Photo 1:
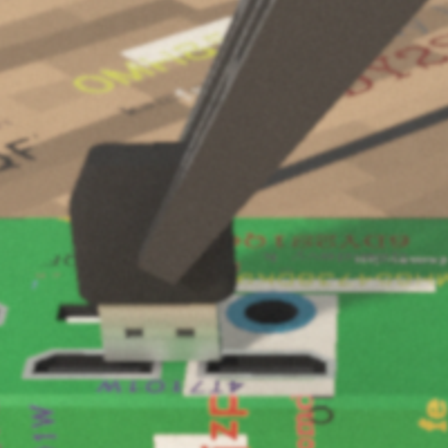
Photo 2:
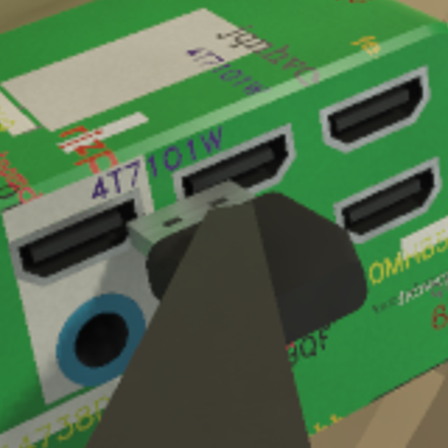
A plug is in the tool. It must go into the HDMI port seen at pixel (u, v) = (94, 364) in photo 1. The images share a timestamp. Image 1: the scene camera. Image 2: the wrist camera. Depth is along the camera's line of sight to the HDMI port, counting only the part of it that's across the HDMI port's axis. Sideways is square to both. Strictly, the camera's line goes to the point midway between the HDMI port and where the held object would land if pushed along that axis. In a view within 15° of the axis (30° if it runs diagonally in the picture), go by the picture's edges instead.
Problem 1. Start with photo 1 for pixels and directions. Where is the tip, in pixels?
(164, 351)

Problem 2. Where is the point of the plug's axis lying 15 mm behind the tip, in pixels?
(154, 246)

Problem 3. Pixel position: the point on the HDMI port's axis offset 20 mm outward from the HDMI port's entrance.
(84, 214)

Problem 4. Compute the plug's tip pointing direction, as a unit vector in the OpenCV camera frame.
[0.07, 0.81, 0.58]

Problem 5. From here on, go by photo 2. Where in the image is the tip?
(181, 218)

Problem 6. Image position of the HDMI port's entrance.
(236, 173)

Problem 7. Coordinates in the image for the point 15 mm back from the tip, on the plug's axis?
(247, 262)

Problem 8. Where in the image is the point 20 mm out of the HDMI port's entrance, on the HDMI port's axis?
(330, 245)

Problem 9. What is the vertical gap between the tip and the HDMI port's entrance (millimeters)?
1

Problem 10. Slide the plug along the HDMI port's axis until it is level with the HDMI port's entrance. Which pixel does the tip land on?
(179, 216)

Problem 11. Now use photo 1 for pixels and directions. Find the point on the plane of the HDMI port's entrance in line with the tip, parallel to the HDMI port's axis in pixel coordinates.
(164, 355)

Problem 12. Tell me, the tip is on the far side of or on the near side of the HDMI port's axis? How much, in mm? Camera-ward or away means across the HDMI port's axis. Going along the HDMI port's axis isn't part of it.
1 mm to the far side

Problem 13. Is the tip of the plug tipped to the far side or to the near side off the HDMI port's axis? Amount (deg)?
5° to the far side

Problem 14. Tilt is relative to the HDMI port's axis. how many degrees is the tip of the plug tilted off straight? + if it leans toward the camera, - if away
-5°

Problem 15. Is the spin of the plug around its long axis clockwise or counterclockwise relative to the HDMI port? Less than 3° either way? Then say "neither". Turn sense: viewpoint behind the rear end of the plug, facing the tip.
neither

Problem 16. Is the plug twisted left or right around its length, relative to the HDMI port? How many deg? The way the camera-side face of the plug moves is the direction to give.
2° left
